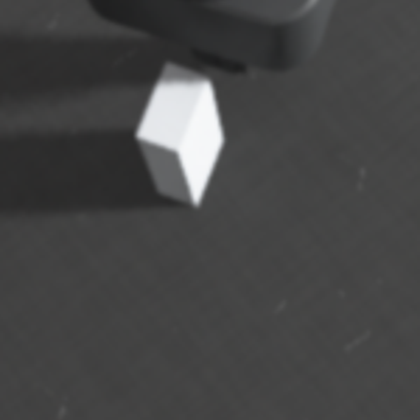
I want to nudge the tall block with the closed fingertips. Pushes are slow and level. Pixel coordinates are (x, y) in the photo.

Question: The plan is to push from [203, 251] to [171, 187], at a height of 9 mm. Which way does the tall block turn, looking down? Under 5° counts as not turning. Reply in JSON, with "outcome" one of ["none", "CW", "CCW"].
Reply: {"outcome": "CW"}

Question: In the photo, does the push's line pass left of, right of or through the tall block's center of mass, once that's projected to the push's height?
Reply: Left of it

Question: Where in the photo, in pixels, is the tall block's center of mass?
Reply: [182, 138]

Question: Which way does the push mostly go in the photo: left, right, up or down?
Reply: up
